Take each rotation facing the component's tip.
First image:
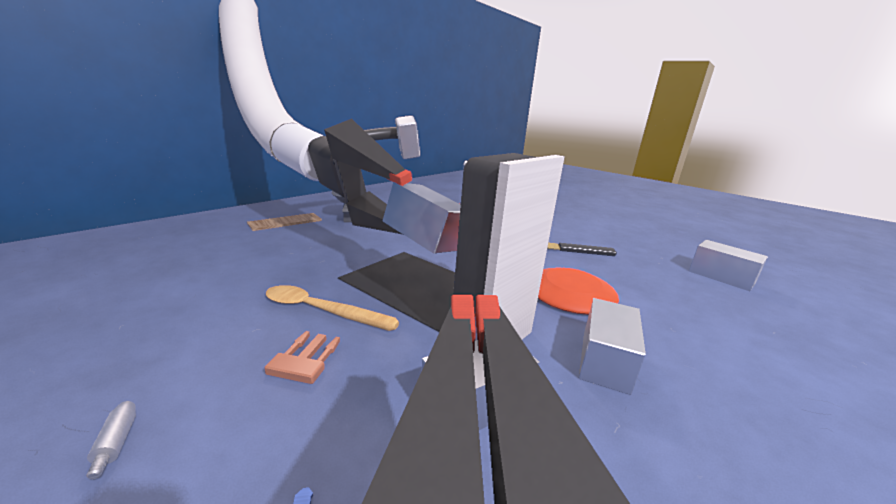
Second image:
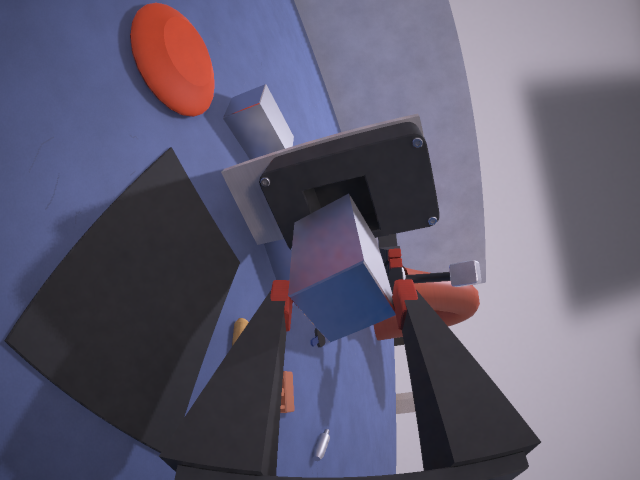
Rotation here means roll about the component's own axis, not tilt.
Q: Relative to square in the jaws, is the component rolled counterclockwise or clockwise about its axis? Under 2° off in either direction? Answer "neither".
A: Clockwise
